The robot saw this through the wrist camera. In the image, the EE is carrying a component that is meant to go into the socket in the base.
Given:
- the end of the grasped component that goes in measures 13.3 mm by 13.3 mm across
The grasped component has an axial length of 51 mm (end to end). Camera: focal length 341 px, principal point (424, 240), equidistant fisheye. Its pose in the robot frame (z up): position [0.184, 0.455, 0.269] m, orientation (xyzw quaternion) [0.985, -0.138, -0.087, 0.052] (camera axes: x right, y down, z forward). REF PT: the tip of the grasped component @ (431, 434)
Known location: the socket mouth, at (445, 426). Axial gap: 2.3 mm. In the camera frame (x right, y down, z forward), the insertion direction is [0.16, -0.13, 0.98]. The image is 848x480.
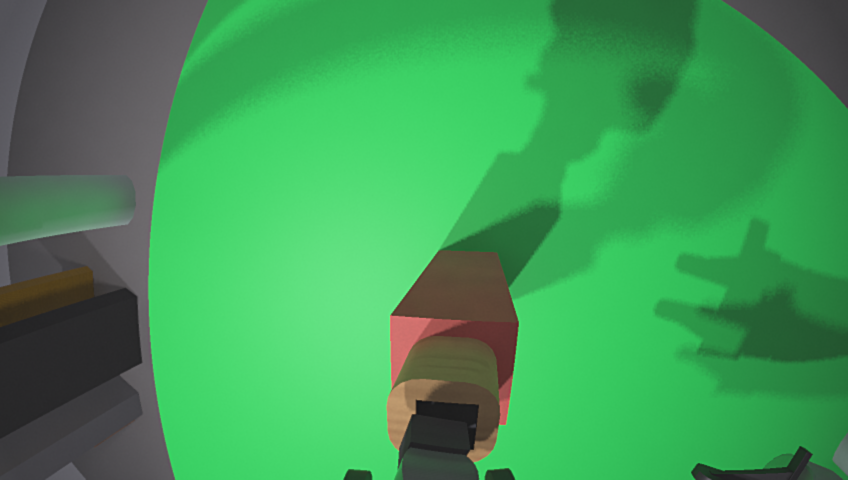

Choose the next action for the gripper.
Tilt the component's rear end 10.0 degrees to the left and 8.3 degrees nearer to the camera, pivoting on its tip. Twist it 15.0 degrees anticlockwise, as seen from its rear end. Move the component 3.0 mm to the right and 1.6 mm nearer to the camera. Then push it straight in.
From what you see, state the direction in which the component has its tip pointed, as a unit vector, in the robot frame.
[-0.10, 0.20, -0.97]
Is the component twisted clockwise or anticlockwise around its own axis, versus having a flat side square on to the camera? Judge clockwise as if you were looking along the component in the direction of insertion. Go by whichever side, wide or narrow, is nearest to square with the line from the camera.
clockwise
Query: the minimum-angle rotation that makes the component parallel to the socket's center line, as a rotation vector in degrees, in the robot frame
[-12, -6, 0]
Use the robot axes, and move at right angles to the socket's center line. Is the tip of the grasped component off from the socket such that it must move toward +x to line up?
yes
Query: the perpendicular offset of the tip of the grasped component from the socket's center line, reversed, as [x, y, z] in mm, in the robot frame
[3.4, 0.3, 0.0]
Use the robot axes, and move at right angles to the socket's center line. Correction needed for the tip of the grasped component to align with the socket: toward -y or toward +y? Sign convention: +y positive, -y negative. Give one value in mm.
0.3
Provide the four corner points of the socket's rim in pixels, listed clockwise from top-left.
(415, 399), (479, 404), (474, 450), (415, 445)
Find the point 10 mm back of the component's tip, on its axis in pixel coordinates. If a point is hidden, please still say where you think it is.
(432, 466)
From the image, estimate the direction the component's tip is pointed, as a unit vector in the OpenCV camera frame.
[0.00, -0.29, 0.96]
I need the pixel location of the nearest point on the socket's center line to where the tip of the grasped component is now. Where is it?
(444, 432)
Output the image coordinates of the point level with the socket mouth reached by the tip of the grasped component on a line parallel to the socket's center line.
(433, 429)
